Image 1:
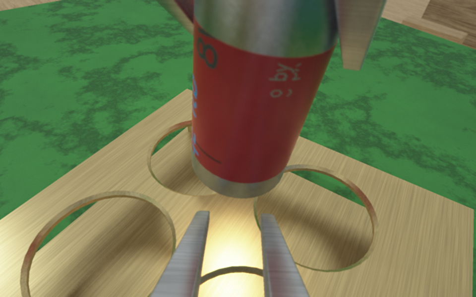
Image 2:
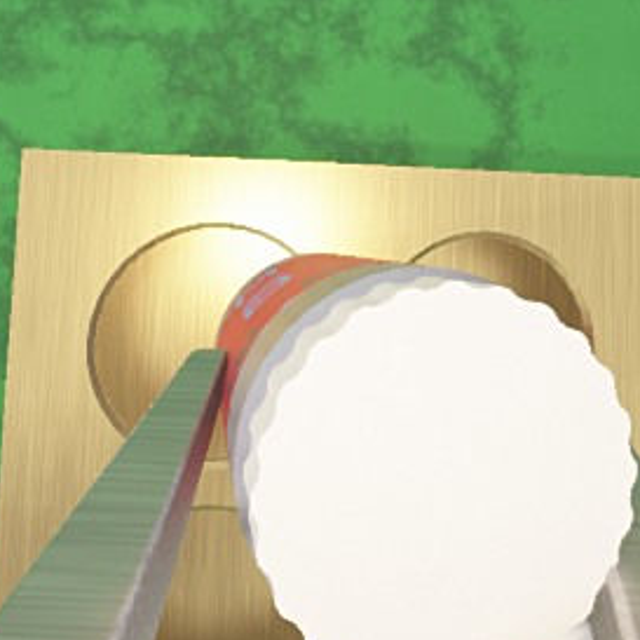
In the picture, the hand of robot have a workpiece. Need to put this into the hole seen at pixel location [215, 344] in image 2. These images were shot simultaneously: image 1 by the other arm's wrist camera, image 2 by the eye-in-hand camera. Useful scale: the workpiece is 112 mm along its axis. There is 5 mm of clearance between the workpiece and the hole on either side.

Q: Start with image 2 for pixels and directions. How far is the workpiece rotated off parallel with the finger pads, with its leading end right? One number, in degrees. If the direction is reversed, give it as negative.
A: -14.4

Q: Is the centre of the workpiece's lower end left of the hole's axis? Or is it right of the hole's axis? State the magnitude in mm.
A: 26 mm right

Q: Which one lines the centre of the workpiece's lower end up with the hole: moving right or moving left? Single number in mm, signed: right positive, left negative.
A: -26

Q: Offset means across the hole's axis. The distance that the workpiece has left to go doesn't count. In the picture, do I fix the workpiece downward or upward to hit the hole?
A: Fix it upward in the picture.
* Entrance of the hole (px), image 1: [201, 152]
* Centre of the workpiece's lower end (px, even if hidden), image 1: [238, 160]
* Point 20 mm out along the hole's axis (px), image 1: [200, 127]
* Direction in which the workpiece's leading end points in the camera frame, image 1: [-0.13, 0.67, 0.73]
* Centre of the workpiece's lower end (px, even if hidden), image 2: [315, 351]
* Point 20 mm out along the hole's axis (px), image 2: [209, 355]
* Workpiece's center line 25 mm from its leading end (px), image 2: [332, 367]
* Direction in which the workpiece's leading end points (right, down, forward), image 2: [-0.25, 0.06, 0.97]
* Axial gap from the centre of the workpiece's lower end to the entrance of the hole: 9 mm
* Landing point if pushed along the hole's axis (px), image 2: [313, 347]
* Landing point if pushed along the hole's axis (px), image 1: [237, 171]
